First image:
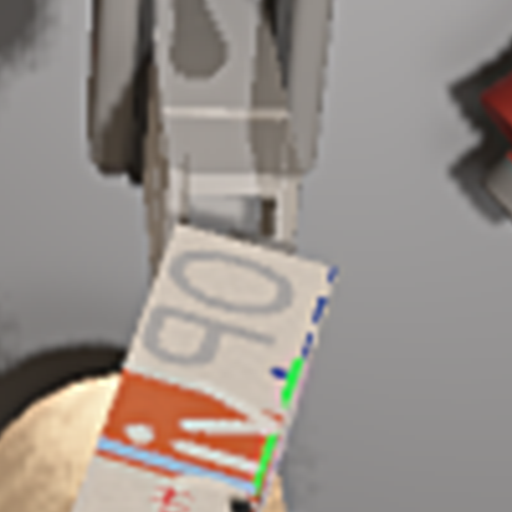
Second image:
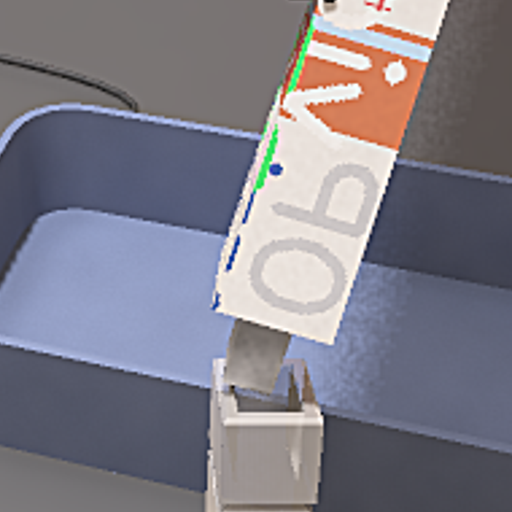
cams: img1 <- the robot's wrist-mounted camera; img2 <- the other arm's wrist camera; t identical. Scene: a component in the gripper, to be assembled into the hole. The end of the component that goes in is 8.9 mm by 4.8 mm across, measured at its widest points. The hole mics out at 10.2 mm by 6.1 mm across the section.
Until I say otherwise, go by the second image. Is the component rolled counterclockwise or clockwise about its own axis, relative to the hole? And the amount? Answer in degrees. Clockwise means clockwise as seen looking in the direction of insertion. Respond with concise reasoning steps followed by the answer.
Across its tip, its midline runs from (225, 364) to (270, 378)
Matched to the hole, that would run from (225, 366) to (270, 376)
So it's rolled about 8° clockwise
=> 8 deg clockwise
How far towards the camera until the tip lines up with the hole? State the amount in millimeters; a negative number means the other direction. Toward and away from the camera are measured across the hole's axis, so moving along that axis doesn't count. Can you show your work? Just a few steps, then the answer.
The second image: tip at (247, 371), hole at (266, 387)
The first image: tip at (250, 286), hole at (227, 259)
Let g be the gap along the axis, d the offset away from the second image's camera, and s the offset to the right in the second image
s ≈ -1.9 mm
In the second image it looks 1.4 mm out along the axis: 0.89 g + 0.45 d = 1.4
In the first image it looks 2.1 mm out along the axis: 0.5 g + 0.82 d - 0.28 s = 2.1
Solving: g = 0.9 mm, d = 1.4 mm
=> 1.4
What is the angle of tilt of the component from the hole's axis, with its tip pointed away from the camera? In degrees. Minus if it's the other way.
-3
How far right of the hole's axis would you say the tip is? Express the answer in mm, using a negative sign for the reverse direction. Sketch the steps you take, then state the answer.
Tip at (247, 371), hole at (266, 387)
Gap along the axis ≈ 0.9 mm
Pushed straight in, it lands at (247, 379)
Its miss has a component of 19.3 px left
Scale that way ≈ 10.33 px/mm
Offset = 19.3 / 10.33 = 1.9 mm
=> -1.9
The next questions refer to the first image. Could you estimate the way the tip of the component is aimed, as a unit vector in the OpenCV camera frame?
[0.29, -0.51, 0.81]
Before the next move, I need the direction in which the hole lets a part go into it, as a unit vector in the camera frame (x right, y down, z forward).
[0.04, -0.53, 0.85]
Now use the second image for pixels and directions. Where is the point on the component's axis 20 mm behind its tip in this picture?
(314, 177)
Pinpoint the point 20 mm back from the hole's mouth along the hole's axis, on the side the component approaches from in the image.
(279, 186)
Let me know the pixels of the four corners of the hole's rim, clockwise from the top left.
(230, 364), (290, 364), (304, 411), (239, 411)
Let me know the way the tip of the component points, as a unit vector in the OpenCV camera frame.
[-0.25, 0.84, 0.47]
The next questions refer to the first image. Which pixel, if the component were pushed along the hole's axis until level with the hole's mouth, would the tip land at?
(249, 279)
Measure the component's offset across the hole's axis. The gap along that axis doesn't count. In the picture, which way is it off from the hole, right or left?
right
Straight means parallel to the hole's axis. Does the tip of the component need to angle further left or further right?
Further left
